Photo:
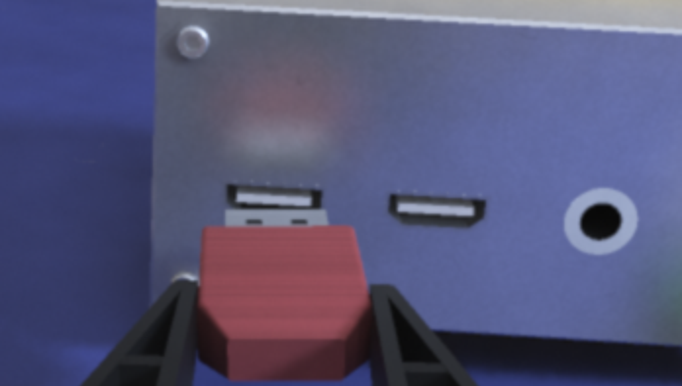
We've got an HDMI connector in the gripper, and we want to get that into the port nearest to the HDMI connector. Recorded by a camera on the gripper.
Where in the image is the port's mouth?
[273, 201]
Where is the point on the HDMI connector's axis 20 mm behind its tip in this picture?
[280, 292]
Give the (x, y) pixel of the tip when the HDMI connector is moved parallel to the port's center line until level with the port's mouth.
[276, 192]
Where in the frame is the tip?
[275, 223]
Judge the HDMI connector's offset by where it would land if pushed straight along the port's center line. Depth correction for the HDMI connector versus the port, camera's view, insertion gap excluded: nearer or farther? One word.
farther
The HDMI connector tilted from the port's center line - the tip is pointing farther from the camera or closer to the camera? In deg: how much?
1 degree closer
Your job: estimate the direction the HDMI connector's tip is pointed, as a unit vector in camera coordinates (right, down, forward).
[0.00, -0.35, 0.94]
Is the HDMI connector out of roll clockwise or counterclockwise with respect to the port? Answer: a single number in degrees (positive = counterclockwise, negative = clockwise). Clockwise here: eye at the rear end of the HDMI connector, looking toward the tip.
3
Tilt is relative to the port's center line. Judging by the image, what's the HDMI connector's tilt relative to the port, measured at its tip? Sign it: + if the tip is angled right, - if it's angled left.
-3°
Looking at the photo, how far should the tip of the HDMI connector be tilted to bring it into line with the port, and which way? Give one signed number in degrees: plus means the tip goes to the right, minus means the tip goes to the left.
3°
